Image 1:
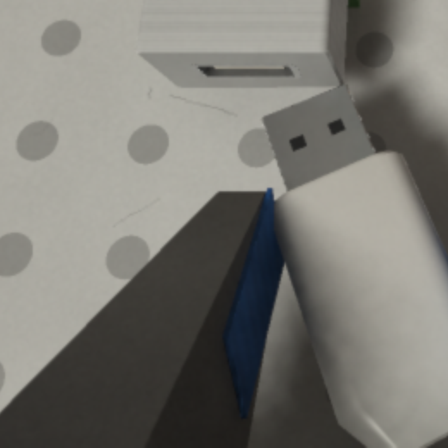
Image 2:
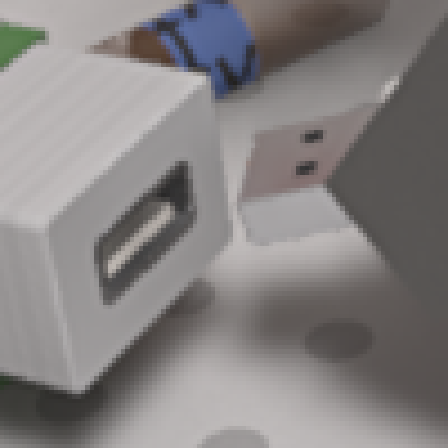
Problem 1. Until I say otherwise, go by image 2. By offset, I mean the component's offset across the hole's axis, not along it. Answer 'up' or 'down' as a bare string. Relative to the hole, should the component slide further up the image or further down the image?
down

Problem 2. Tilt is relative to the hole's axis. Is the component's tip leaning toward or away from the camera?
It's leaning toward the camera.

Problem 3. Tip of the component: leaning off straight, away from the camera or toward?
Toward

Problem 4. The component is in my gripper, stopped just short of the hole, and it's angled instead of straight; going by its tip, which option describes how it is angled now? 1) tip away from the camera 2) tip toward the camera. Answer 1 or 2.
2

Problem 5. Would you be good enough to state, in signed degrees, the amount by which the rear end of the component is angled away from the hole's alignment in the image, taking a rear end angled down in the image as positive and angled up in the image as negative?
-23.9°

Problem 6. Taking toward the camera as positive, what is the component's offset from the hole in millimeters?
-6.6 mm

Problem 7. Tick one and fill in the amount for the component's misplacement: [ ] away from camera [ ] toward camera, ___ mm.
Away from camera, 6.6 mm

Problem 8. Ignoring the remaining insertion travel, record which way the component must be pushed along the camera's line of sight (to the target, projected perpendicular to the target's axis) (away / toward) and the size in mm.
Toward, 6.6 mm
